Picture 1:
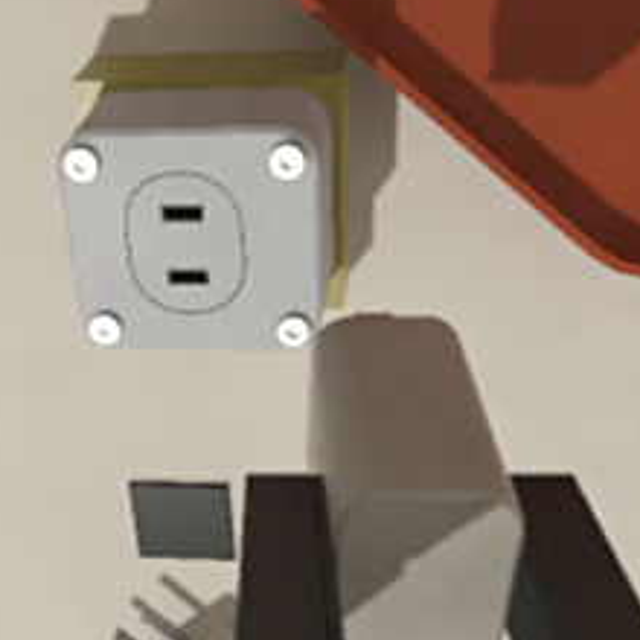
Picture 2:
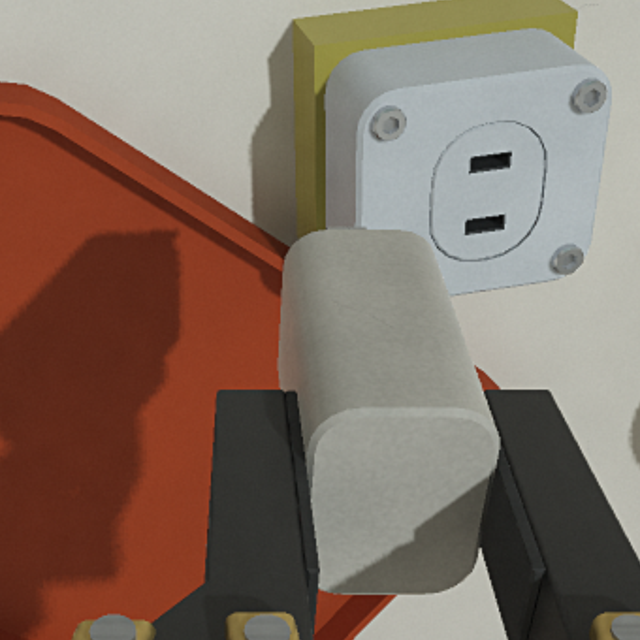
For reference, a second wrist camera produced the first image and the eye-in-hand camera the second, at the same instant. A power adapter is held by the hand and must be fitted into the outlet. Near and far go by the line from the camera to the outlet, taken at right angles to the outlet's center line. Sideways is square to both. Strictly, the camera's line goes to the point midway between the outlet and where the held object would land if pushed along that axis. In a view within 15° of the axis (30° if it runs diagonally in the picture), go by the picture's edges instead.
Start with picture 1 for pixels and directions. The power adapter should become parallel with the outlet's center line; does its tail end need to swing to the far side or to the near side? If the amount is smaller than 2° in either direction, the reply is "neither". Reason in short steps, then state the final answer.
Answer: Tip at [369, 350]
50 mm back along its center line: [408, 527]
If it were straight, that would be at [345, 529]
The difference has a component of 16.3 px to the near side
At about 6.07 px/mm, that's 16.3 / 6.07 = 2.7 mm
Its tail end leans asin(2.7 / 50) = 3° that way, so its tip points to the far side
So: far side

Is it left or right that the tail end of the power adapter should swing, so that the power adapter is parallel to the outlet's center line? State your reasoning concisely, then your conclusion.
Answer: Tip at [369, 350]
50 mm back along its center line: [408, 527]
If it were straight, that would be at [345, 529]
The difference has a component of 58.6 px right
At about 7.45 px/mm, that's 58.6 / 7.45 = 7.9 mm
Its tail end leans asin(7.9 / 50) = 9° that way, so its tip points left
So: left

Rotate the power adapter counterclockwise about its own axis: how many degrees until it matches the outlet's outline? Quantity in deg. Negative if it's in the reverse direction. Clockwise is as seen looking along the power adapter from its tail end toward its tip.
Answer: 4

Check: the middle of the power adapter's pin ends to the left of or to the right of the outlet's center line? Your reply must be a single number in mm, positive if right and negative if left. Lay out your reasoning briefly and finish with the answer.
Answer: Tip at [369, 350], outlet at [185, 245]
Gap along the axis ≈ 29.6 mm
Pushed straight in, it lands at [379, 274]
Its miss has a component of 194.8 px right
Scale that way ≈ 5.32 px/mm
Offset = 194.8 / 5.32 = 36.6 mm
So: 36.6

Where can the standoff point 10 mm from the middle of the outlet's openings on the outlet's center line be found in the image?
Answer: [175, 268]

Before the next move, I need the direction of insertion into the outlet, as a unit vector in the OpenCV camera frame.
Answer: [0.17, -0.62, 0.77]

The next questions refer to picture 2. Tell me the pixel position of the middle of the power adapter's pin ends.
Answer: [342, 265]

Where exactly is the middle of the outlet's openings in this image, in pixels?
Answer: [487, 194]

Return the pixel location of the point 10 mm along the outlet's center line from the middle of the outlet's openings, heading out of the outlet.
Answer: [507, 216]

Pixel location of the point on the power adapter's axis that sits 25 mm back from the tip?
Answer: [360, 345]

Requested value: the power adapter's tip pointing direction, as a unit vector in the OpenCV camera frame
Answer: [0.00, -0.61, 0.79]

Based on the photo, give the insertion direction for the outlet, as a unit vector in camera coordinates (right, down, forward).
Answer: [-0.17, -0.59, 0.79]

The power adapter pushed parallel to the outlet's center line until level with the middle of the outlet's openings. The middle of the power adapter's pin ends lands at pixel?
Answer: [299, 193]
